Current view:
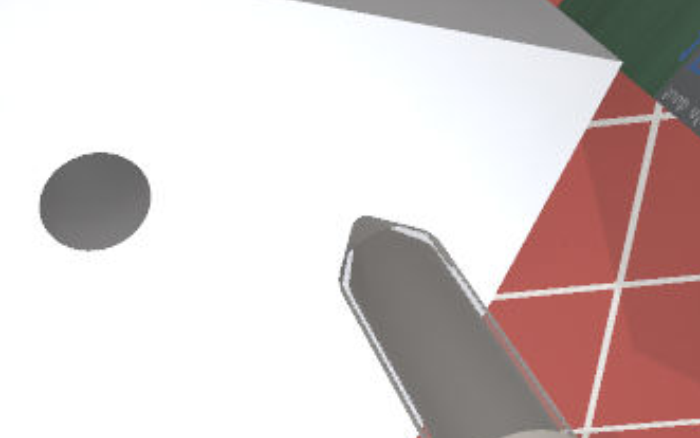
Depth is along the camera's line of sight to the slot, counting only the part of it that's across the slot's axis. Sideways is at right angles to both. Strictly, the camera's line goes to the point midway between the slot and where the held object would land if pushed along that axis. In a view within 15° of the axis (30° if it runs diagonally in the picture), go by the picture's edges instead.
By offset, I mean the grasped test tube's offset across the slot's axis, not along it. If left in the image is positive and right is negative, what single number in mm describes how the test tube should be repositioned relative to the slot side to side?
+23 mm
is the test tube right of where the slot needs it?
yes
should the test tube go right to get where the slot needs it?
no
